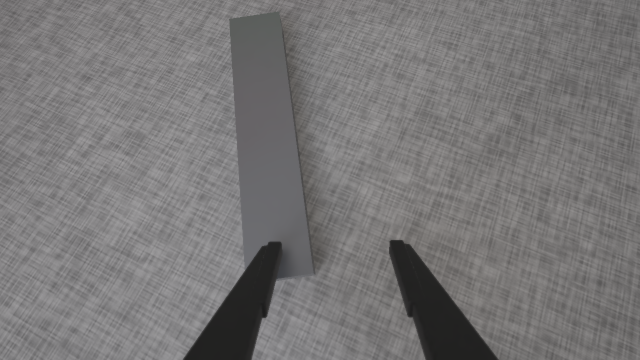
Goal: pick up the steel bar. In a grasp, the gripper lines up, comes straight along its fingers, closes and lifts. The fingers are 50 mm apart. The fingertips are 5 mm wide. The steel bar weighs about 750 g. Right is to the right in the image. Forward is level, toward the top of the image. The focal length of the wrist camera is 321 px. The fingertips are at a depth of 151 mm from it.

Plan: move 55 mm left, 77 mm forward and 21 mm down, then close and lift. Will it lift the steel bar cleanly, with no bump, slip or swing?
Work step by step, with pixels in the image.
Open fingertips: [204, 127] and [284, 124]
Their height above the table: 4 mm
Way in: a finger hits the steel bar at [282, 136].
Answer: No.

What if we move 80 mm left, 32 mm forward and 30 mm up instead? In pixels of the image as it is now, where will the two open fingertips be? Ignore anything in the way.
[88, 163] and [203, 160]

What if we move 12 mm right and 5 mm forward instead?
[308, 237] and [414, 236]

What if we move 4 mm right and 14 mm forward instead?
[291, 219] and [395, 217]
